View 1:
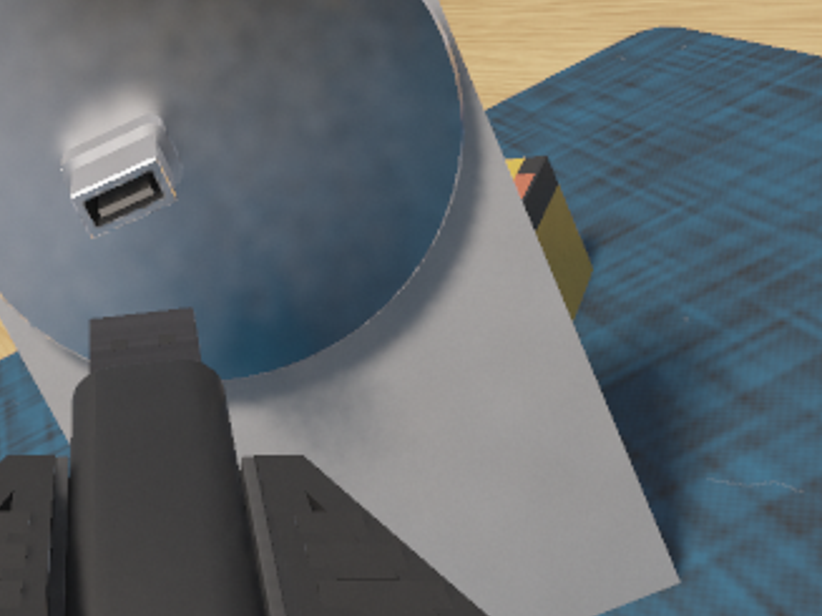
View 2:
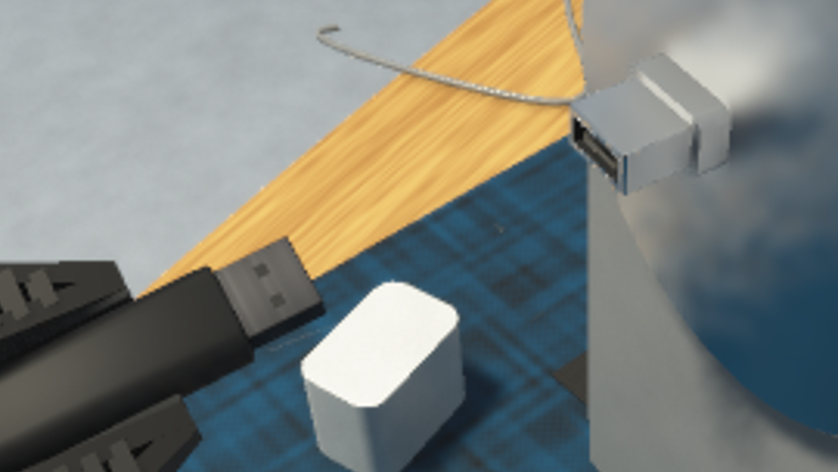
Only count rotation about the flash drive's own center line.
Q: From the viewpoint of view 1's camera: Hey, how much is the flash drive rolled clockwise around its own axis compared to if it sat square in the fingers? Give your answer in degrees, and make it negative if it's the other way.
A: -8
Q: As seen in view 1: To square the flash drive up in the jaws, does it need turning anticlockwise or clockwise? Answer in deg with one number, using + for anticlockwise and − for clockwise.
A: -8
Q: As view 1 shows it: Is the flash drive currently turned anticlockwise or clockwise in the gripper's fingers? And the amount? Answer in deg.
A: 8° anticlockwise
